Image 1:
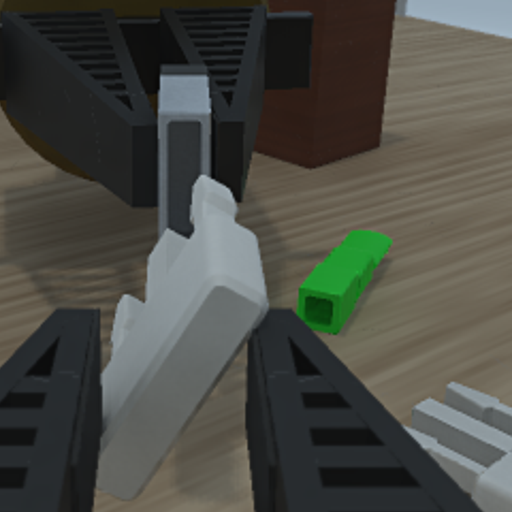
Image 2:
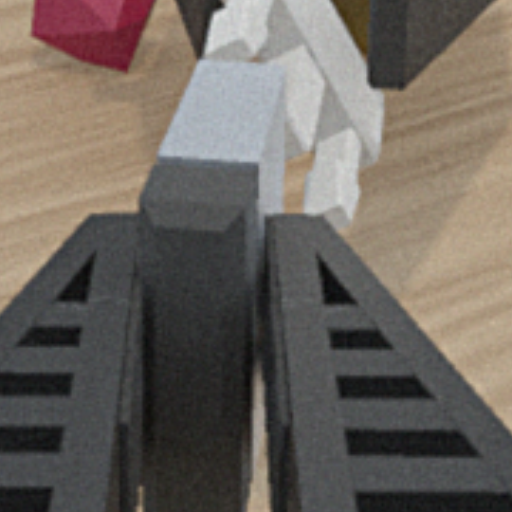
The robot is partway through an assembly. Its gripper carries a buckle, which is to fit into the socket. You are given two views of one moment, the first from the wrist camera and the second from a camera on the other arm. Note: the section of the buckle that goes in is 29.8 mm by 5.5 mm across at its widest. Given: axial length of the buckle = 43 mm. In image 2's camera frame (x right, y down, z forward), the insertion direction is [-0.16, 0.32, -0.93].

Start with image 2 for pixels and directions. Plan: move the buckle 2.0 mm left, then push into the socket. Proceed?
No. Roll the buckle 30° counterclockwise, as seen from its back end. Then make that move, and push it straight in.

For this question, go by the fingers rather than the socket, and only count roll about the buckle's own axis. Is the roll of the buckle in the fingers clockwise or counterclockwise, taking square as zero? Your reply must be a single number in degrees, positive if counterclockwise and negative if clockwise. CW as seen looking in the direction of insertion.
-30
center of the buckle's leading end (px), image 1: (172, 249)
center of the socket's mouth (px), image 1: (184, 203)
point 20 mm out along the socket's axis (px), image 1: (184, 250)
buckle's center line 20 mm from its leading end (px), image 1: (172, 308)
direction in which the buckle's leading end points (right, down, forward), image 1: [-0.01, -0.34, 0.94]
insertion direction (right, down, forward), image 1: [-0.01, -0.34, 0.94]
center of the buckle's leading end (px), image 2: (278, 141)
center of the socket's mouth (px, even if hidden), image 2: (241, 206)
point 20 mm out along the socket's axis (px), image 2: (263, 130)
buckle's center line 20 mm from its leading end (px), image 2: (294, 78)
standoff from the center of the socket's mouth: 18.5 mm
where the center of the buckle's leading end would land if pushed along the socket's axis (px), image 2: (259, 212)
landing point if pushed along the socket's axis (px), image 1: (173, 206)

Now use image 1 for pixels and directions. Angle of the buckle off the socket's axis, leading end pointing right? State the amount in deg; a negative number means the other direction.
0
